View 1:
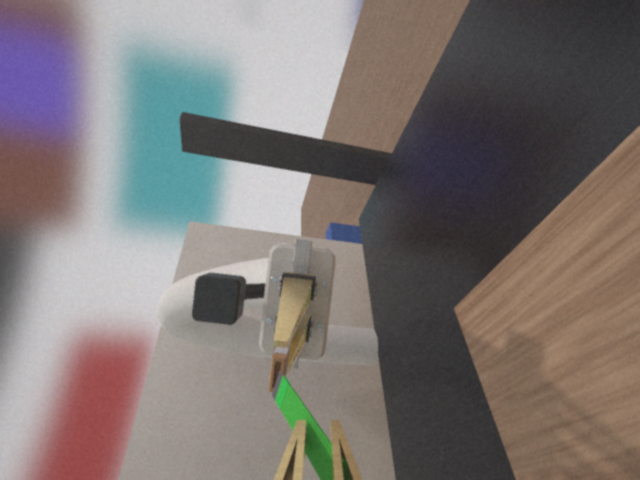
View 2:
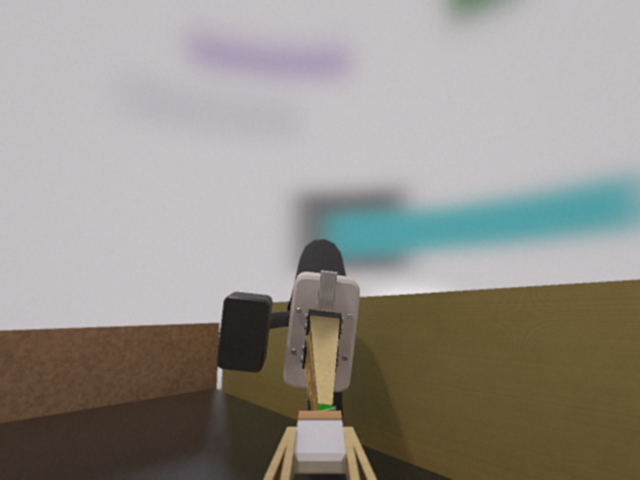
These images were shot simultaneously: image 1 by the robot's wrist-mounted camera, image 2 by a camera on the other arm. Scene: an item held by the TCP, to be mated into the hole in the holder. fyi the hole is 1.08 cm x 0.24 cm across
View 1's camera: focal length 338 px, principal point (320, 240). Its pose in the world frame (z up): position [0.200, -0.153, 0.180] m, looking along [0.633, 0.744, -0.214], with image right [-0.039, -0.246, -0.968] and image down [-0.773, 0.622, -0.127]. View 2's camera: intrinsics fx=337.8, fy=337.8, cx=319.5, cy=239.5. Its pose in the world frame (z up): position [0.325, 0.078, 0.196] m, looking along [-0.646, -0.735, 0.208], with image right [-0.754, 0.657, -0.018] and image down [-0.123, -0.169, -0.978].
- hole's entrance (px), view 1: (276, 375)
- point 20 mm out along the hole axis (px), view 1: (269, 400)
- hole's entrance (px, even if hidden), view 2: (320, 418)

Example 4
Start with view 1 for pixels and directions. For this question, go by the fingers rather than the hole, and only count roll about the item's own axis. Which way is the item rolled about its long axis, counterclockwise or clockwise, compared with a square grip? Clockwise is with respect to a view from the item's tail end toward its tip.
clockwise

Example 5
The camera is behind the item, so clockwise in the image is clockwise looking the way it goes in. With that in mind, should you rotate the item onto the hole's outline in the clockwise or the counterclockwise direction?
Rotate it in the counterclockwise direction.

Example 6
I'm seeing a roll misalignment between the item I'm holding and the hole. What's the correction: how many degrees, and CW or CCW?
12° CCW
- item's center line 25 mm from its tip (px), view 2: (324, 410)
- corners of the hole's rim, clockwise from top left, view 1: (275, 361), (281, 362), (278, 389), (272, 388)
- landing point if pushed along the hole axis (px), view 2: (322, 420)
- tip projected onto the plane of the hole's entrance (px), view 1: (278, 377)

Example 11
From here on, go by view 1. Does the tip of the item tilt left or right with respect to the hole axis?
left
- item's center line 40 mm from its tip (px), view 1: (321, 453)
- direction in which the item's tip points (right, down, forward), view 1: [-0.42, -0.10, 0.90]
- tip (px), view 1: (276, 383)
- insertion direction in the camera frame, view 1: [0.00, -0.02, 1.00]
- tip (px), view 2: (322, 412)

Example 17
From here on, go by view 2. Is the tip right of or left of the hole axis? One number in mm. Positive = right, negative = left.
0.8

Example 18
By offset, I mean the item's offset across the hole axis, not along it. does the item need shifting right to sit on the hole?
no

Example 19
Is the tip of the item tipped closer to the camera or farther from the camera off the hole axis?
closer

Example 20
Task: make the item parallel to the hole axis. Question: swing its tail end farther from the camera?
no
